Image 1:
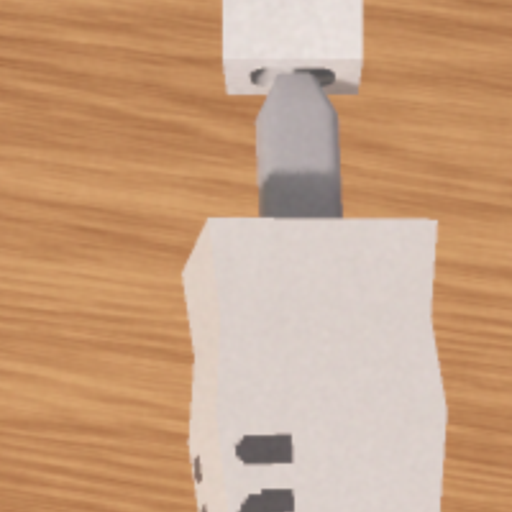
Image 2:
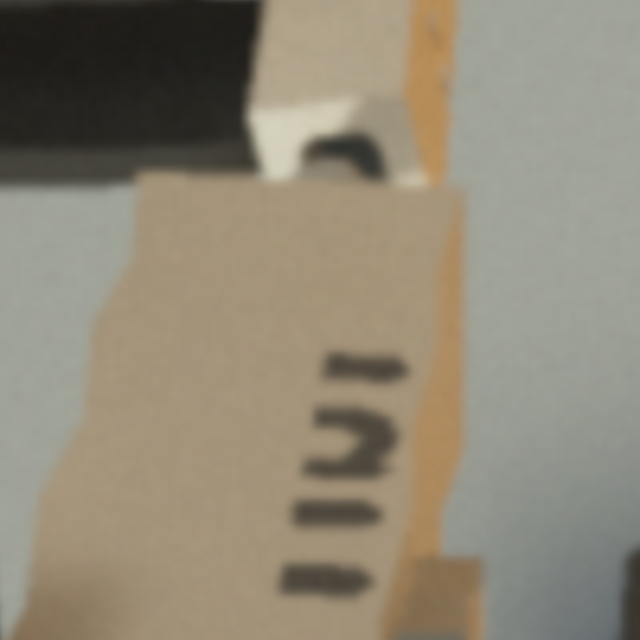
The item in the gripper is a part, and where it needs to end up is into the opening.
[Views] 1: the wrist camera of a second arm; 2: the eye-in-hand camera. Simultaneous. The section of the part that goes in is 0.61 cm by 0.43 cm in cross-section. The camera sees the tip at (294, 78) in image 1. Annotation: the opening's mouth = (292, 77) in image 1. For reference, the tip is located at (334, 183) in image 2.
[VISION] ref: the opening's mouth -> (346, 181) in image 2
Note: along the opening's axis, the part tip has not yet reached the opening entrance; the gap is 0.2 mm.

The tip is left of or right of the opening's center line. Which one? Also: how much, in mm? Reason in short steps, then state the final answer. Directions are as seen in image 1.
Tip at (294, 78), opening at (292, 77)
Gap along the axis ≈ 0.2 mm
Pushed straight in, it lands at (294, 75)
Its miss has a component of 2.1 px right
Scale that way ≈ 13.08 px/mm
Offset = 2.1 / 13.08 = 0.2 mm
Answer: Right, 0.2 mm

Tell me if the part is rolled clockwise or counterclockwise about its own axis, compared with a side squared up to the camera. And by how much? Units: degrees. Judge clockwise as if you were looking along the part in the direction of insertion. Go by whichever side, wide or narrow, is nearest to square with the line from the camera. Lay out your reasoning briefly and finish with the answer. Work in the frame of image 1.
Across its tip, its midline runs from (275, 77) to (313, 78)
Square to the camera, that would run from (275, 79) to (314, 77)
So it's rolled about 12° clockwise
Answer: Clockwise, 12°

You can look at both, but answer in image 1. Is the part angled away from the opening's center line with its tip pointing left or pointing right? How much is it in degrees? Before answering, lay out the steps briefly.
Tip at (294, 78)
30 mm back along its center line: (312, 469)
If it were straight, that would be at (294, 471)
The difference has a component of 17.1 px right
At about 13.26 px/mm, that's 17.1 / 13.26 = 1.3 mm
Its tail end leans asin(1.3 / 30) = 2° that way, so its tip points left
Answer: Left, 2°

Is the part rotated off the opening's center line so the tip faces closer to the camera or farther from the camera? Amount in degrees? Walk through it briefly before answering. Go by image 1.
If it were straight, the part would be seen about 72° from end-on
It's seen about 70° from end-on
Its tail end leans 72 - 70 = 2° closer to the camera, so its tip points farther from the camera
Answer: Farther, 2°

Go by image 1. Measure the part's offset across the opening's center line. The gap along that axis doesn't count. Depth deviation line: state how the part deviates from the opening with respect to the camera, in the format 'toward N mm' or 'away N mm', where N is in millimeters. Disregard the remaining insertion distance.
toward 0.6 mm

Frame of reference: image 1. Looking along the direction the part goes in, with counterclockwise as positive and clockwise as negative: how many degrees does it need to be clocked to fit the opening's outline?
11°

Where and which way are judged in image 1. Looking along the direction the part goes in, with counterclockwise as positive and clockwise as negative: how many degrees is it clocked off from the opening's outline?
-11°

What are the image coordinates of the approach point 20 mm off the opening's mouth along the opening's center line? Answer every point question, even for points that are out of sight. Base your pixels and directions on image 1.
(292, 337)

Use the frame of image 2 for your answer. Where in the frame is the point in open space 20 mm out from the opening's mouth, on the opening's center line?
(322, 399)

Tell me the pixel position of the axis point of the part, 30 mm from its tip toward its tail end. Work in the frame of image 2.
(263, 509)

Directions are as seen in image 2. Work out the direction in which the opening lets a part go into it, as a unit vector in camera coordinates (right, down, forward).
[-0.05, -0.58, 0.81]

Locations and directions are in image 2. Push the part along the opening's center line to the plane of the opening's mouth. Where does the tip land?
(335, 180)

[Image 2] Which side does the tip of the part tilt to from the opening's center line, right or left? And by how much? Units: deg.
Right, 3°

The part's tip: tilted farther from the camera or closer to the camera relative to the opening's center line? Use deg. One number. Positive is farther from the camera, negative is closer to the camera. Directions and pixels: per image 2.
2

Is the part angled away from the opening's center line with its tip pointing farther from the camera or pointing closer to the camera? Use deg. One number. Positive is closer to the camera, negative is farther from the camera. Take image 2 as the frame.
-2
